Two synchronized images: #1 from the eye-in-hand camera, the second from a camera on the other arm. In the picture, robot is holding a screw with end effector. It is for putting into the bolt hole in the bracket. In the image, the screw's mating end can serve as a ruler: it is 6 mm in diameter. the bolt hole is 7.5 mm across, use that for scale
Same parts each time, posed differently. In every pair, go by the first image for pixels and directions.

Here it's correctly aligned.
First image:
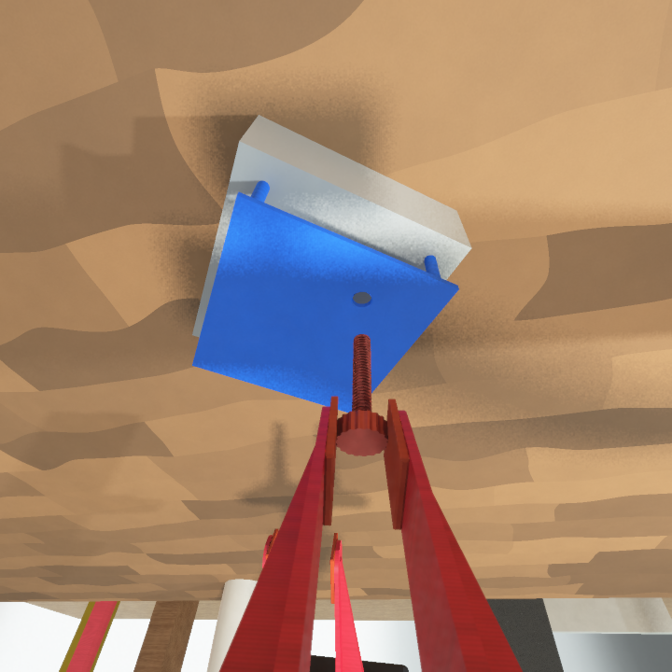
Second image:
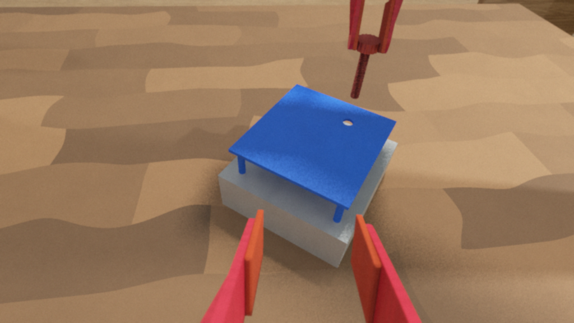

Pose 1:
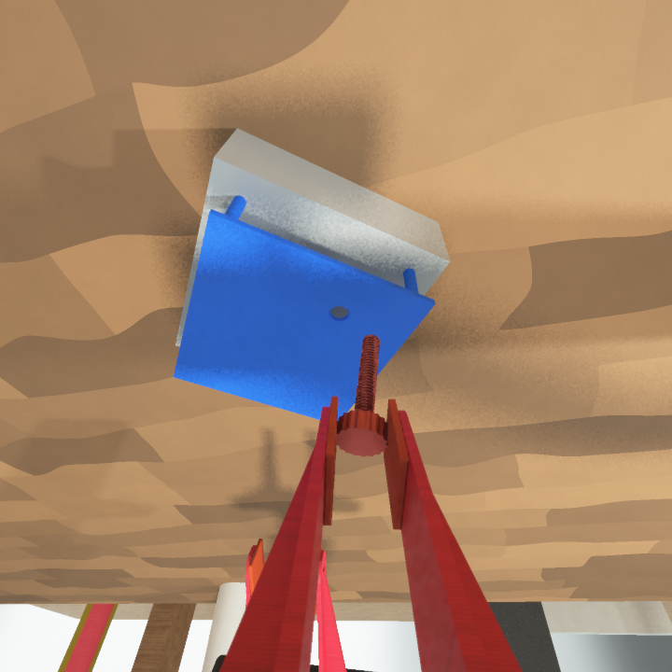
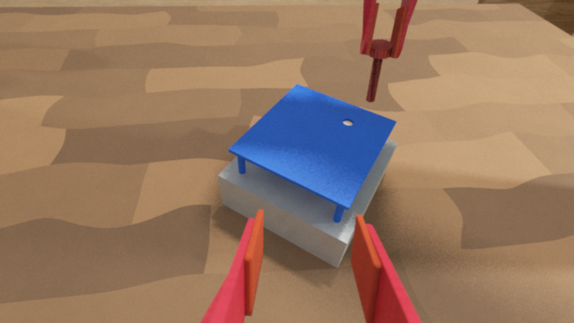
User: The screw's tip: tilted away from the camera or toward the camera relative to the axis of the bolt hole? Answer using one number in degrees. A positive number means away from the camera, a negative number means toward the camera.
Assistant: 0

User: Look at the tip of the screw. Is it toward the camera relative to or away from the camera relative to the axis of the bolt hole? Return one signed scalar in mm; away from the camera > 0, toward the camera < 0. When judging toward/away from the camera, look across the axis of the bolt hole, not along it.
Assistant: -4

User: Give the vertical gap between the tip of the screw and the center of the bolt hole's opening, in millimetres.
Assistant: 18 mm

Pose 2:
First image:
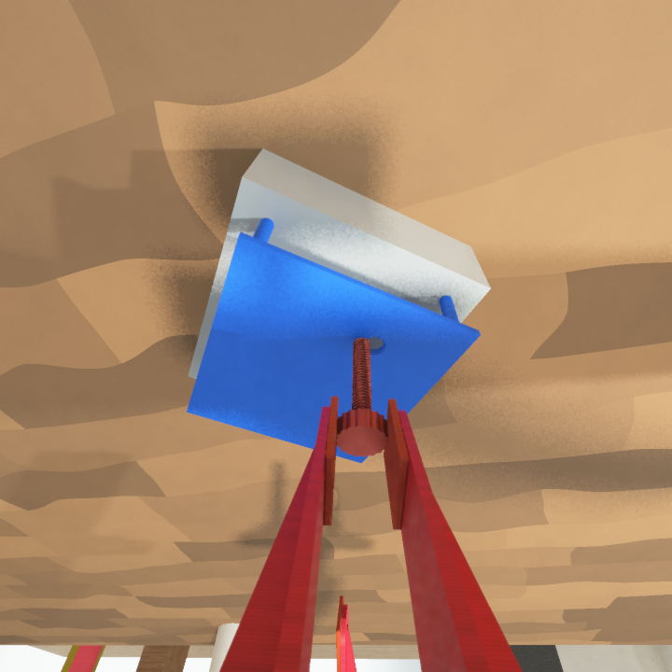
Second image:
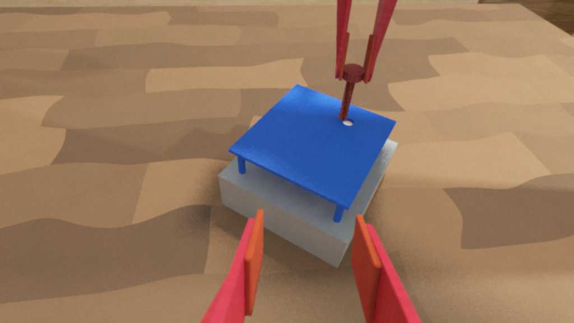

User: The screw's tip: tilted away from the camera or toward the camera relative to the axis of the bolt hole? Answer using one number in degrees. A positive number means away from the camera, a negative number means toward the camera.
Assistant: 0

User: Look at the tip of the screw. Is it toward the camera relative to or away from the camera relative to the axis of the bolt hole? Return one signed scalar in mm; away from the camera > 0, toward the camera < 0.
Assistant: -2

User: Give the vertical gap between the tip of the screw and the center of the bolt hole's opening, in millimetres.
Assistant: 1 mm

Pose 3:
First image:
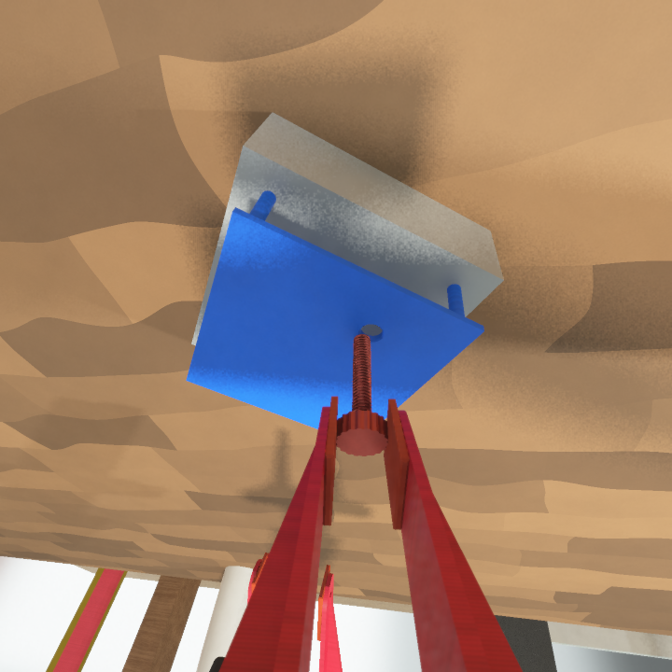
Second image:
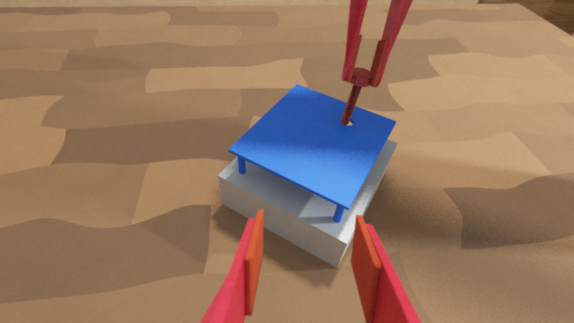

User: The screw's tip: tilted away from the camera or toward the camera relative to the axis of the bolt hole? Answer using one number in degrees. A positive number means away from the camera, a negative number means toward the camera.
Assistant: 2

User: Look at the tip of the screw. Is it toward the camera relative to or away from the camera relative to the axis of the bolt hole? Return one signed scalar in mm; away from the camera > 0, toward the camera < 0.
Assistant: 3

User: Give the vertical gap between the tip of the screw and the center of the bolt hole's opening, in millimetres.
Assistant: 1 mm
